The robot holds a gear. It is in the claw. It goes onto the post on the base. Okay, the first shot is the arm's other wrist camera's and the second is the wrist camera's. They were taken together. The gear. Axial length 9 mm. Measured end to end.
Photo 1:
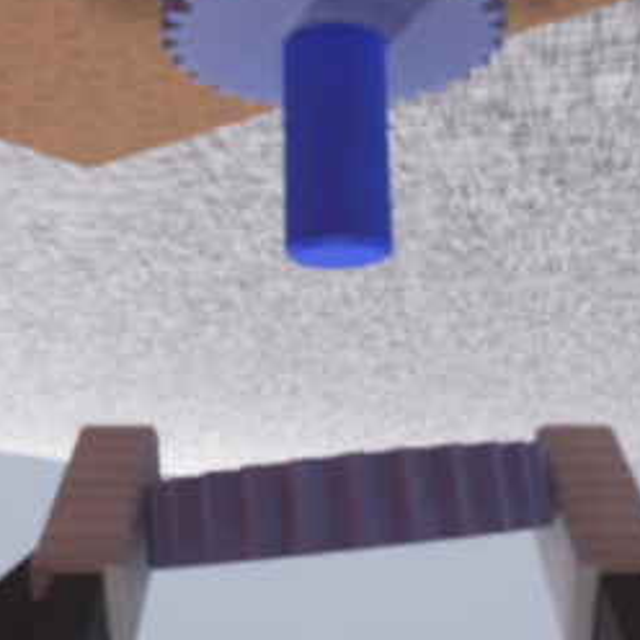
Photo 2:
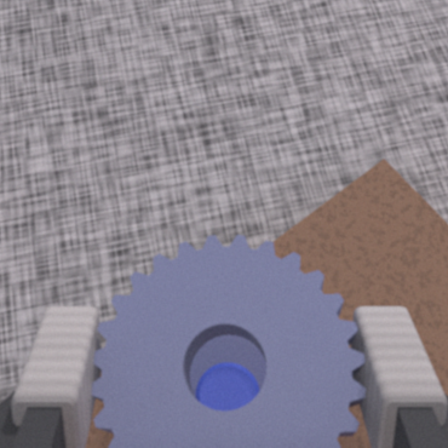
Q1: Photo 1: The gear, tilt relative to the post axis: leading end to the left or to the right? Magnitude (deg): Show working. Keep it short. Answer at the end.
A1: Leading end at [343, 466]
10 mm back along its center line: [353, 561]
If it were straight, that would be at [345, 561]
The difference has a component of 7.8 px to the right
At about 9.12 px/mm, that's 7.8 / 9.12 = 0.9 mm
Its tail end leans asin(0.9 / 10) = 5° that way, so its leading end points to the left
Final answer: 5° left
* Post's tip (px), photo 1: [338, 258]
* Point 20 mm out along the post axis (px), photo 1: [342, 428]
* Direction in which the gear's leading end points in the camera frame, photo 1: [-0.10, -0.94, 0.33]
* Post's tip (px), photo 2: [227, 395]
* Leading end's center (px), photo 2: [228, 374]
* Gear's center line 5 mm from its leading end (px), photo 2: [226, 370]
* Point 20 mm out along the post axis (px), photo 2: [228, 379]
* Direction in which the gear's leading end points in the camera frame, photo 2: [0.10, 0.46, 0.88]
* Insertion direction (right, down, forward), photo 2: [0.02, 0.47, 0.88]
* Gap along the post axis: 24.3 mm
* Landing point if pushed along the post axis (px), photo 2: [228, 395]
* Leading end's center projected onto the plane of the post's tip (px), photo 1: [338, 258]
